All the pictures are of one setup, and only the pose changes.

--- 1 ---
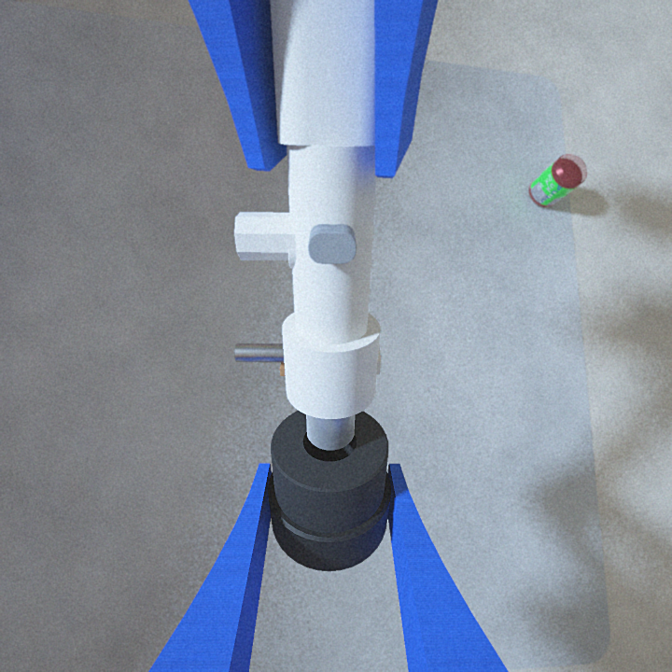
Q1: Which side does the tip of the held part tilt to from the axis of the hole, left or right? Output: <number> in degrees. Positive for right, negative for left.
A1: 0

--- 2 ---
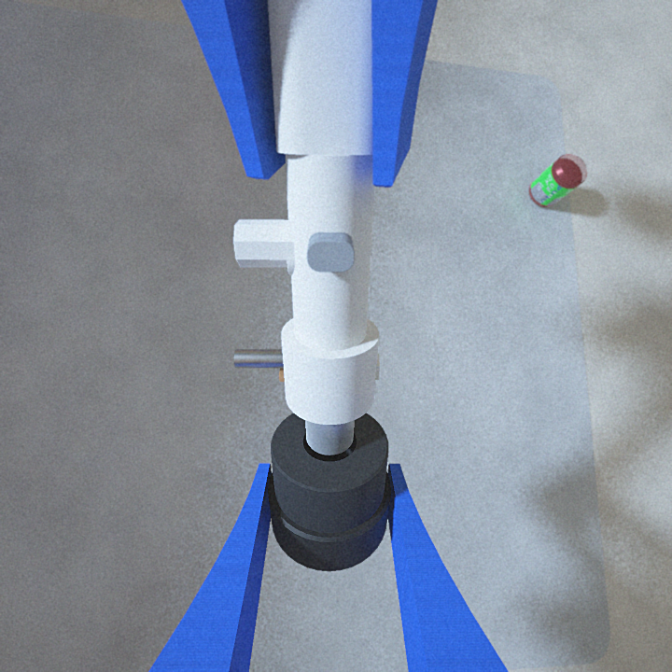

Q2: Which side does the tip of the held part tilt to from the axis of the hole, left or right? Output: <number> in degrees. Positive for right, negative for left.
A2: 0

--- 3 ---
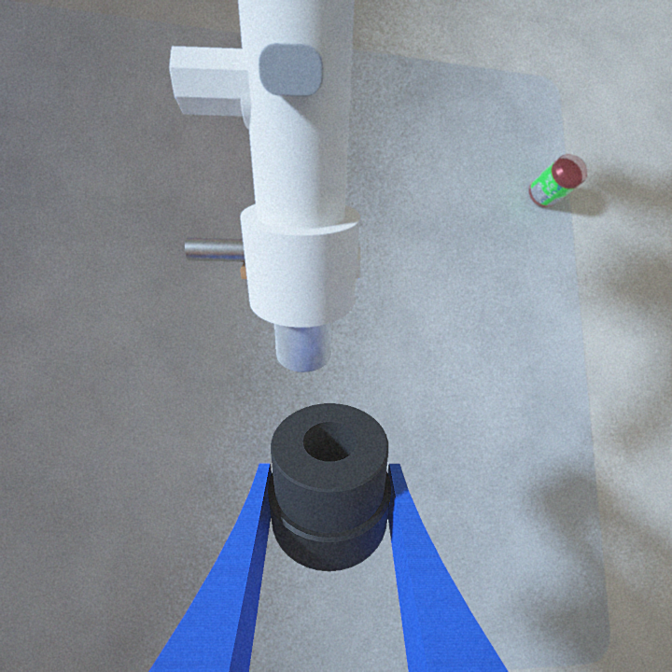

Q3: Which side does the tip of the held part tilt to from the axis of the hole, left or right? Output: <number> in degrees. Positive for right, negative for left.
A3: -1

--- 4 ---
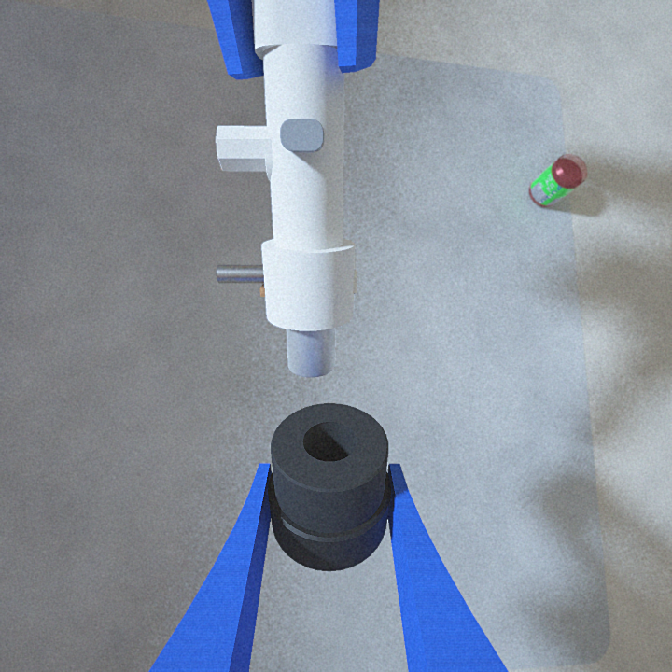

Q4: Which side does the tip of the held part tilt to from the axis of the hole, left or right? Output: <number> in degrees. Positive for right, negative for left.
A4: 0

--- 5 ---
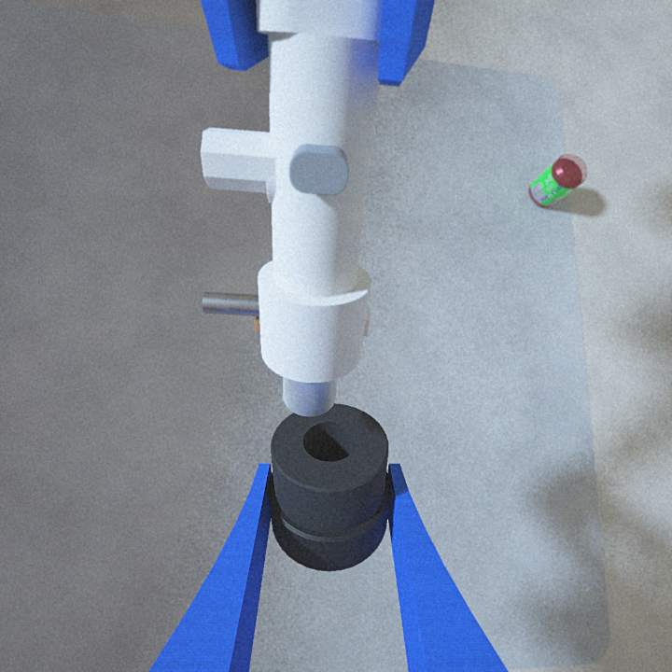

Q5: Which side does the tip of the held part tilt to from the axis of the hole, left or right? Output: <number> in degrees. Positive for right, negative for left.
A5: -3

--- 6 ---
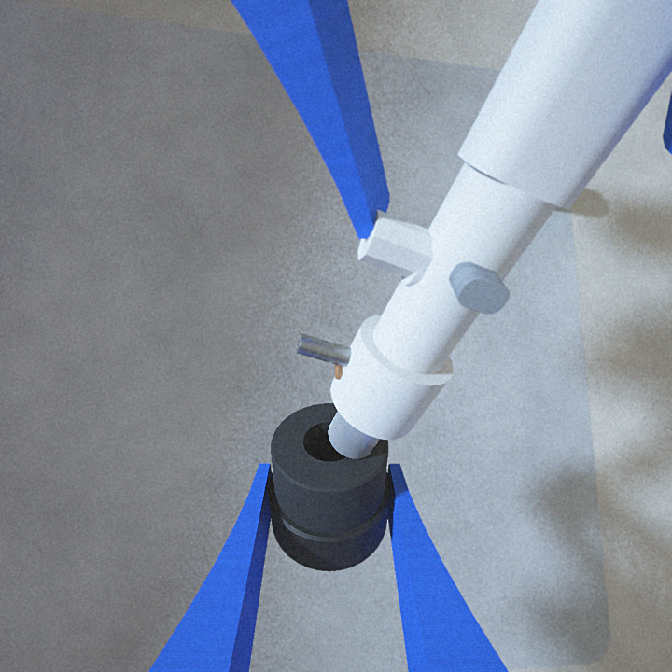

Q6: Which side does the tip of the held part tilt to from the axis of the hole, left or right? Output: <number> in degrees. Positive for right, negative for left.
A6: -20

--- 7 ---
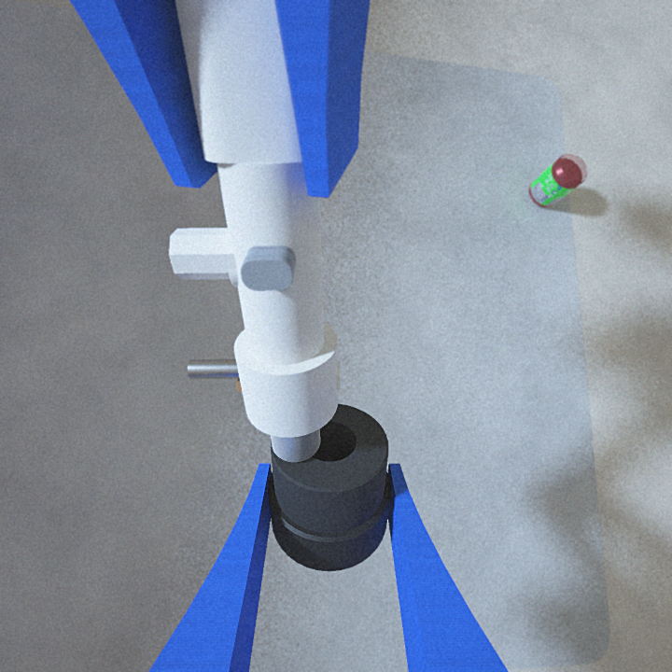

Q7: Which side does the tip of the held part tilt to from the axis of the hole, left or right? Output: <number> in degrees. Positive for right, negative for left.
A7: +1
